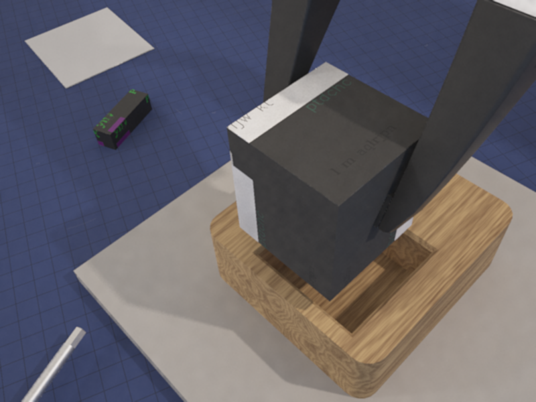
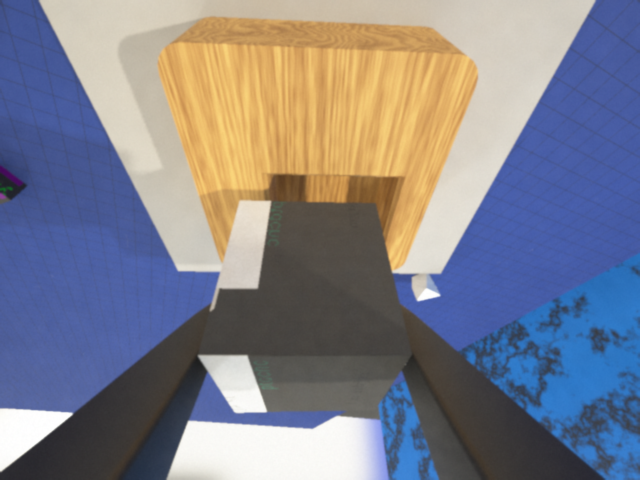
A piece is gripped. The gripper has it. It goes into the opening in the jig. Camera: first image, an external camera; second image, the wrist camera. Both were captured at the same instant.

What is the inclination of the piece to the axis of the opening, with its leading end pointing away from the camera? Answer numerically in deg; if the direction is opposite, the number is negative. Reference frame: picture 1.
0
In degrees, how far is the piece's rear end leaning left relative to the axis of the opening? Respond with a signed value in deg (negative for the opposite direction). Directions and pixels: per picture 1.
0
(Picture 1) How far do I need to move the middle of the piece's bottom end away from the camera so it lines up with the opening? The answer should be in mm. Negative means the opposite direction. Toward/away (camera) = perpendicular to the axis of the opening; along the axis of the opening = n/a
-4.9
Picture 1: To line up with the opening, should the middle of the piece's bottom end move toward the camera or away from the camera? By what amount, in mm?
4.9 mm toward
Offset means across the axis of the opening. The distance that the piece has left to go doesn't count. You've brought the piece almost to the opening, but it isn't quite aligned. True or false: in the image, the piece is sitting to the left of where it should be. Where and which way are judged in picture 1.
True
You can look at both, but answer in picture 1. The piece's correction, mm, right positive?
10.4 mm
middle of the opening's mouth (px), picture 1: [344, 251]
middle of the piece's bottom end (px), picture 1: [325, 226]
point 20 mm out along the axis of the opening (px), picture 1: [347, 226]
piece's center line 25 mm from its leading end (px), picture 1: [327, 192]
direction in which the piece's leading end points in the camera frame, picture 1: [0.04, 0.65, 0.76]
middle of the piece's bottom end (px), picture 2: [307, 246]
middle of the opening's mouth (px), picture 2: [329, 225]
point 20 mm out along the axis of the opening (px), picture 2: [331, 255]
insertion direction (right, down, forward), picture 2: [-0.02, -0.72, 0.70]
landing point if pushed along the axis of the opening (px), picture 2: [308, 228]
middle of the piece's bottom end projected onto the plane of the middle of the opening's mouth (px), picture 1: [324, 241]
